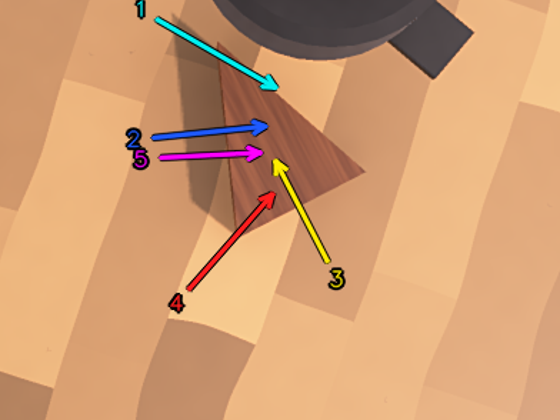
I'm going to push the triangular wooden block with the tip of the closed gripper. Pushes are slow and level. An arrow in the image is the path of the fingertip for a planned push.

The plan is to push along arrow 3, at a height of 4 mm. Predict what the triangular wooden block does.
It slides along with almost no turn.
